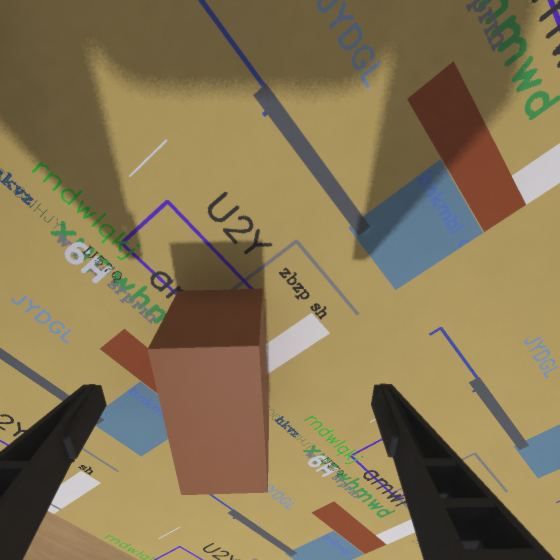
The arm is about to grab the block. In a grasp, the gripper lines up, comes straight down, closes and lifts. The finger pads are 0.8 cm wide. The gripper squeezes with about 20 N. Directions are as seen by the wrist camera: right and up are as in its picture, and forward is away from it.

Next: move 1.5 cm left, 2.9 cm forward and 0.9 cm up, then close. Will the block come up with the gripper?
Yes

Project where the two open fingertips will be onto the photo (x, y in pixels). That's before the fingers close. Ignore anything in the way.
(101, 345) and (312, 345)

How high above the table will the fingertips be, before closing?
2.0 cm

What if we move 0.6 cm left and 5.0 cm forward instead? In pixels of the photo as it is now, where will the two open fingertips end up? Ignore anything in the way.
(147, 357) and (329, 357)

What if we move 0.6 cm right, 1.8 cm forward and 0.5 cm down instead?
(148, 393) and (376, 392)

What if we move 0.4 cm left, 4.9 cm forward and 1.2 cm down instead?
(150, 385) and (332, 384)

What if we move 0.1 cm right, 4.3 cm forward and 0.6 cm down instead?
(156, 375) and (347, 375)

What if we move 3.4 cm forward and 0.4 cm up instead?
(146, 356) and (349, 356)

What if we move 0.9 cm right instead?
(136, 393) and (403, 392)

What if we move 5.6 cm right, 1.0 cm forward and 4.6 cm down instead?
(291, 524) and (533, 522)
